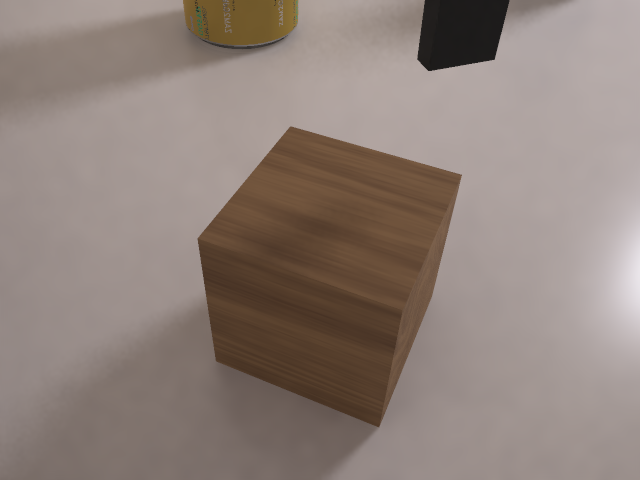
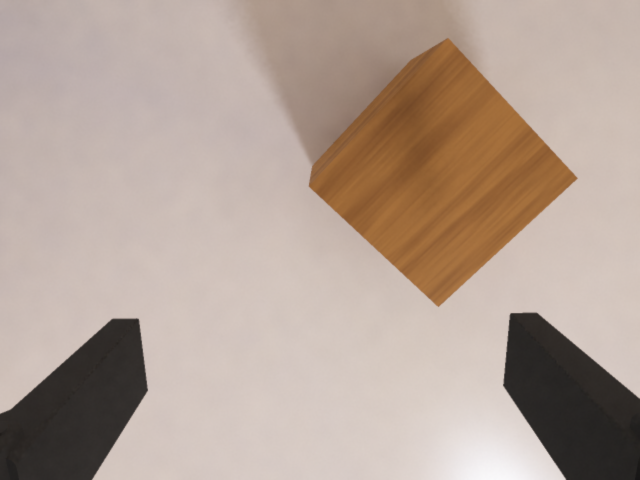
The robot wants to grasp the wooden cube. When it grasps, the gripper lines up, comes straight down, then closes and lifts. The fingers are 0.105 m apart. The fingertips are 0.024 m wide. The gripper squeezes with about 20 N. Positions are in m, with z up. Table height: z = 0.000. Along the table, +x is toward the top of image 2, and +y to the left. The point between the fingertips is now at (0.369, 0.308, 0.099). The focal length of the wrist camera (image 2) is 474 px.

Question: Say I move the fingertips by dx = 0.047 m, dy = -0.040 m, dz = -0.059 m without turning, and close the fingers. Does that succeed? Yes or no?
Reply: Yes
